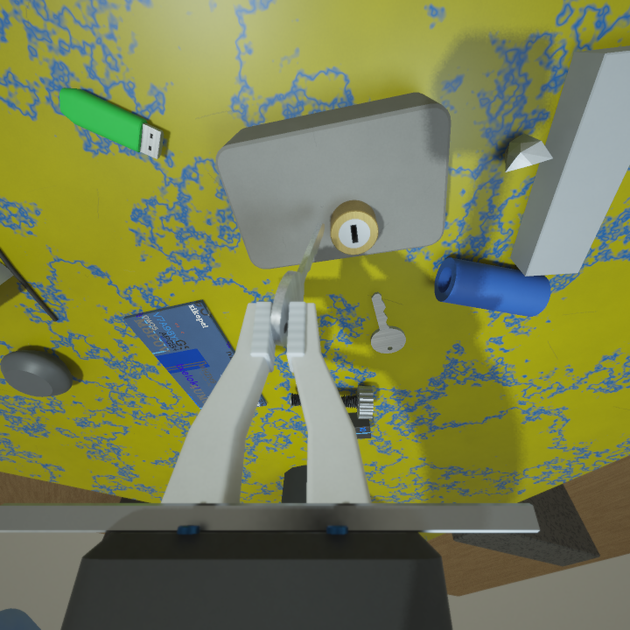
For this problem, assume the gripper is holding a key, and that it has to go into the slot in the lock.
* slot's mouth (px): [354, 234]
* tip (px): [322, 226]
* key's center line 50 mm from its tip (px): [286, 314]
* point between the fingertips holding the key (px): [283, 312]
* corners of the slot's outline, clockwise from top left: [350, 225], [356, 224], [358, 242], [352, 243]
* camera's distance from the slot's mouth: 15.4 cm
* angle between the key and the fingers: 16°
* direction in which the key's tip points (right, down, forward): [0.26, -0.78, 0.57]
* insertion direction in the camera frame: [0.03, -0.64, 0.77]
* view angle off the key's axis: 41°
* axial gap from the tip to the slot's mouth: 2 mm
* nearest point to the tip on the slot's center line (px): [354, 235]
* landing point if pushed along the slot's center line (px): [322, 224]
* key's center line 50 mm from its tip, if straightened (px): [318, 292]
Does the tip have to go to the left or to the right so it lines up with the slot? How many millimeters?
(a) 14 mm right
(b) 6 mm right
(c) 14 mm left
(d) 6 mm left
a
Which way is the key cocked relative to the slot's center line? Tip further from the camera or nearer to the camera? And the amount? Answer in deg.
nearer, 13°
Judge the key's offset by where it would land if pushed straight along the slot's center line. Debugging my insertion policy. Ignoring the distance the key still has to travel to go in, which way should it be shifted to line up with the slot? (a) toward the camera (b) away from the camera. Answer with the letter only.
b
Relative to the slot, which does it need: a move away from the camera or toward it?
away
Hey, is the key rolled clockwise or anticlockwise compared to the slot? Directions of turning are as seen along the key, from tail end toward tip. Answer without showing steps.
clockwise
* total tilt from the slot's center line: 19°
